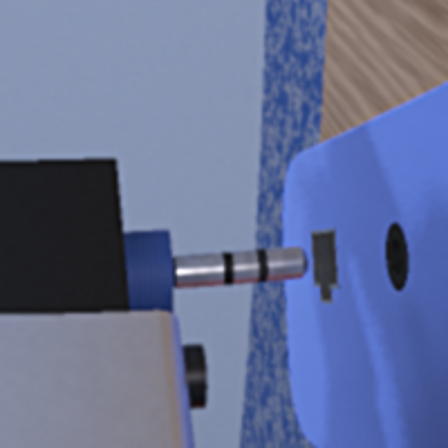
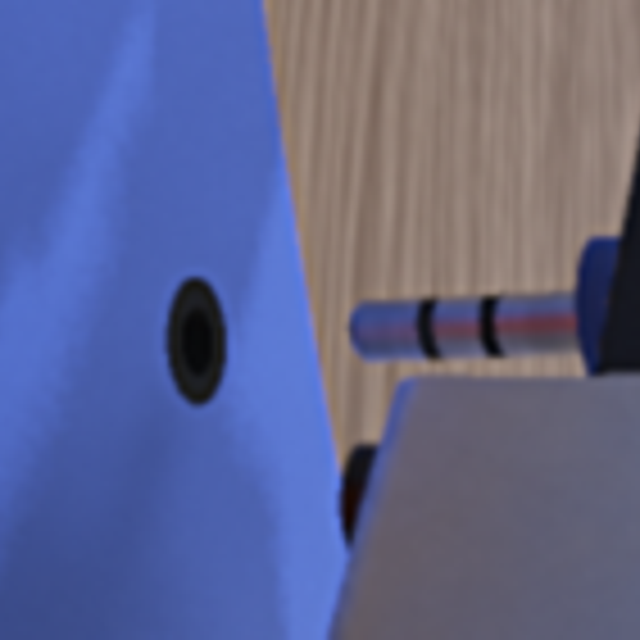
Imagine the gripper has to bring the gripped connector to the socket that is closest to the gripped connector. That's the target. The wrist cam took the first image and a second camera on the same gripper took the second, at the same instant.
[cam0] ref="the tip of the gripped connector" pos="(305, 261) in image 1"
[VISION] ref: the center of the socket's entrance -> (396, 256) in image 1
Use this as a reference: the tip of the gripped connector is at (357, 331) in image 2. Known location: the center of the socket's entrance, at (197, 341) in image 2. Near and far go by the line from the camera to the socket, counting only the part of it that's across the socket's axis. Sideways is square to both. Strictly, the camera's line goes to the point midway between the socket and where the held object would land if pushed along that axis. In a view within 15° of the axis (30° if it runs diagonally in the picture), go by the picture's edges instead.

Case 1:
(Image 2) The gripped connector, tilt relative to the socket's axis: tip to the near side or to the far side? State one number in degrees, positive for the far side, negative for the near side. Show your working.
If it were straight, the gripped connector would be seen about 67° from end-on
It's seen about 66° from end-on
Its rear end leans 67 - 66 = 1° to the near side, so its tip points to the far side
Final answer: 1
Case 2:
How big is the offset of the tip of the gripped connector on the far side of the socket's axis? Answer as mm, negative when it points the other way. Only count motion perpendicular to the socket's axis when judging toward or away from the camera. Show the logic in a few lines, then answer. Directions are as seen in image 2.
Image 2: tip at (357, 331), socket at (197, 341)
Image 1: tip at (305, 261), socket at (396, 256)
Let g be the gap along the axis, d the offset away from image 2's camera, and s the offset downward in image 2
s ≈ -0.9 mm
In image 2 it looks 8.7 mm out along the axis: 0.89 g + 0.46 d = 8.7
In image 1 it looks -0.5 mm across the axis (down is positive): -0.93 d + 0.37 s = -0.5
Solving: g = 9.7 mm, d = 0.2 mm
Final answer: 0.2
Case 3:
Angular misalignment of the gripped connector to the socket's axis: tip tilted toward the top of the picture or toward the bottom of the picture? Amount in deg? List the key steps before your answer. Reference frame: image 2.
Tip at (357, 331)
10 mm back along its center line: (530, 325)
If it were straight, that would be at (532, 332)
The difference has a component of 7.5 px toward the top of the picture
At about 18.48 px/mm, that's 7.5 / 18.48 = 0.4 mm
Its rear end leans asin(0.4 / 10) = 2° that way, so its tip points toward the bottom of the picture
Final answer: Down, 2°
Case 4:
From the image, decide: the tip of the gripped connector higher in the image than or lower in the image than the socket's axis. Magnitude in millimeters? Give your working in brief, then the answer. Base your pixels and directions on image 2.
Tip at (357, 331), socket at (197, 341)
Gap along the axis ≈ 9.7 mm
Pushed straight in, it lands at (198, 325)
Its miss has a component of 15.9 px toward the top of the picture
Scale that way ≈ 17.55 px/mm
Offset = 15.9 / 17.55 = 0.9 mm
Final answer: Higher, 0.9 mm
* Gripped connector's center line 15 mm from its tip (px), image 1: (160, 273)
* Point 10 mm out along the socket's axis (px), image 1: (305, 266)
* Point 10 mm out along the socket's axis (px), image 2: (360, 347)
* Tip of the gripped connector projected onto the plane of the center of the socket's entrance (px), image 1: (394, 252)
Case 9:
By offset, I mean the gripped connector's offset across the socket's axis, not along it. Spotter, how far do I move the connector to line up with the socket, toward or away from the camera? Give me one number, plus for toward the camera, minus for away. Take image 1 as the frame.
+0.8 mm
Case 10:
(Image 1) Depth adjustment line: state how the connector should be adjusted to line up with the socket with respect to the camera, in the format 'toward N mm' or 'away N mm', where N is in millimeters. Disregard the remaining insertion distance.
toward 0.8 mm
